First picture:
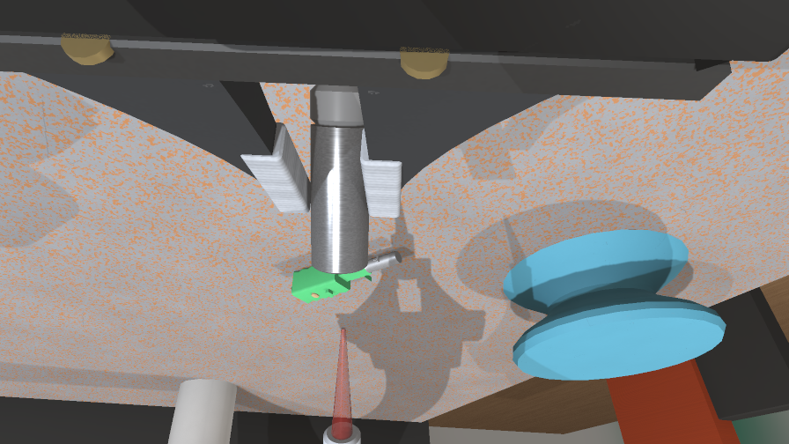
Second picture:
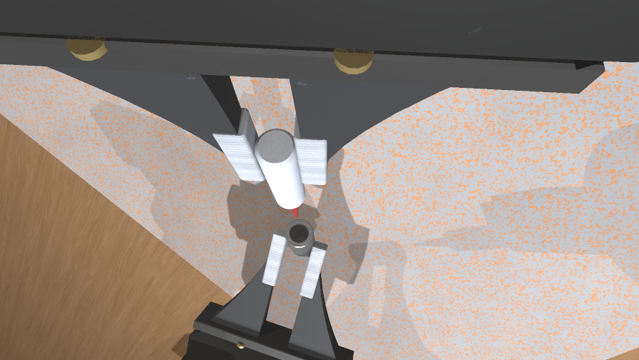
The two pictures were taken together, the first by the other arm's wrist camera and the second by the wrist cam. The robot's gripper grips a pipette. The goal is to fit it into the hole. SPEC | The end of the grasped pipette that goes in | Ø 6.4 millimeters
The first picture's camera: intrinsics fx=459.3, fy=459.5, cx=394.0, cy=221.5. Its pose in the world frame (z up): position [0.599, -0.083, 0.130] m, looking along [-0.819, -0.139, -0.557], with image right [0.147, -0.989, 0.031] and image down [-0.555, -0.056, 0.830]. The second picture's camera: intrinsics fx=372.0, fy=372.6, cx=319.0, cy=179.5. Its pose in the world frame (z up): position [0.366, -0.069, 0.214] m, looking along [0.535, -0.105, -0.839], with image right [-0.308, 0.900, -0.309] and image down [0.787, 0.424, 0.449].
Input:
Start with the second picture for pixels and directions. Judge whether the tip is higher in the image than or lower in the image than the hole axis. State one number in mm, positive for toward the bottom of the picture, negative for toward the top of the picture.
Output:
-3.7

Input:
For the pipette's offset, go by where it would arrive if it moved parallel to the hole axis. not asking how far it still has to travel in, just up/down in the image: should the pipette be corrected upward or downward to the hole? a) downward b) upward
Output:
a

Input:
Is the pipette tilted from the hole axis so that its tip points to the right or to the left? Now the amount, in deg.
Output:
0°
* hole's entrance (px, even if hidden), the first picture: (339,264)
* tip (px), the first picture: (343,328)
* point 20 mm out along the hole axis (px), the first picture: (339,332)
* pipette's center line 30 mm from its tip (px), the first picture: (342,419)
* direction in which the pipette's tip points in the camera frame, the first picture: [0.04, -0.96, -0.26]
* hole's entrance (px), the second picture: (299,233)
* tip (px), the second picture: (297,216)
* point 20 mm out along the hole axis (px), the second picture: (296,224)
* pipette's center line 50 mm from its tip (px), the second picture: (286,181)
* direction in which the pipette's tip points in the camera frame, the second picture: [0.01, 0.32, 0.95]
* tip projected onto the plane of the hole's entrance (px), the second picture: (299,225)
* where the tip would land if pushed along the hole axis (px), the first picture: (344,259)

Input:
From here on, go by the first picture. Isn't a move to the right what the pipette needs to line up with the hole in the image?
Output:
No

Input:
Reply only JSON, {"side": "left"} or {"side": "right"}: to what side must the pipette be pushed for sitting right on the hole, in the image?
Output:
{"side": "left"}

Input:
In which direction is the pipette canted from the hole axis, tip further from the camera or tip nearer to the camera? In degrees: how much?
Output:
0°

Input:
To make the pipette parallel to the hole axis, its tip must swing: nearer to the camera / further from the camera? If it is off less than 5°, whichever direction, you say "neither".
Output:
neither
